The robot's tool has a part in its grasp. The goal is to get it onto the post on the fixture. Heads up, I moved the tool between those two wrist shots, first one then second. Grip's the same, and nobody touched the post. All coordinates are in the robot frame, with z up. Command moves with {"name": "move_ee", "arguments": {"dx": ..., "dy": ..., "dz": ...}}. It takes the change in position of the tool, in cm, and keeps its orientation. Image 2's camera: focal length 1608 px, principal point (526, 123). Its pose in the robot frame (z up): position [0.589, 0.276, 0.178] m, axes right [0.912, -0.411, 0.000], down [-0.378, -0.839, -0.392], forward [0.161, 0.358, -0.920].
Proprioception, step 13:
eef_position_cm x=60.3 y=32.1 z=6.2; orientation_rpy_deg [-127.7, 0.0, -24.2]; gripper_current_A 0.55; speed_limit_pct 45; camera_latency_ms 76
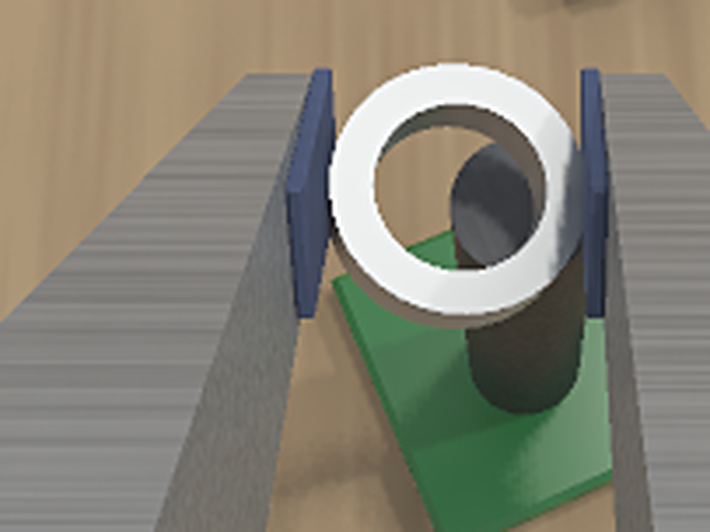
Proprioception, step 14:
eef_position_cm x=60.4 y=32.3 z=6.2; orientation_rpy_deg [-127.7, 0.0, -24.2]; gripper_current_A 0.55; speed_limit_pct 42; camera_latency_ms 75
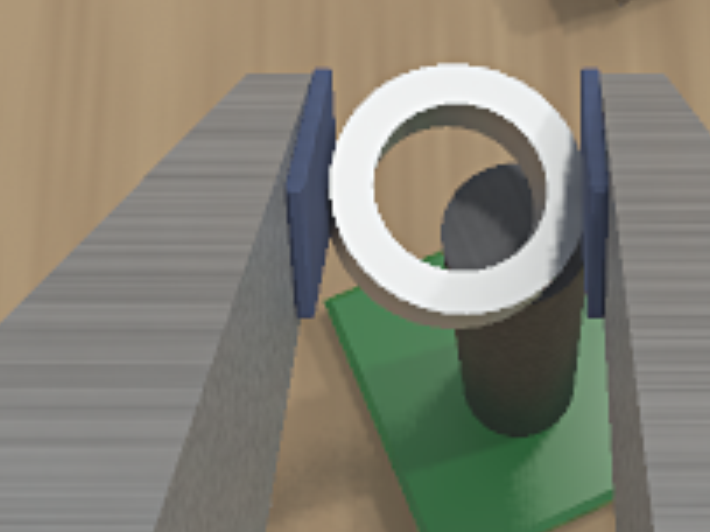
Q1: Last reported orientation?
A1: [-127.7, 0.0, -24.2]
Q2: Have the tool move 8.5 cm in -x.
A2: {"name": "move_ee", "arguments": {"dx": -8.5, "dy": 0.0, "dz": 0.0}}
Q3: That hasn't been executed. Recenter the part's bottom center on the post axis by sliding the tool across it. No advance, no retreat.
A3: {"name": "move_ee", "arguments": {"dx": 0.5, "dy": -0.2, "dz": 0.0}}
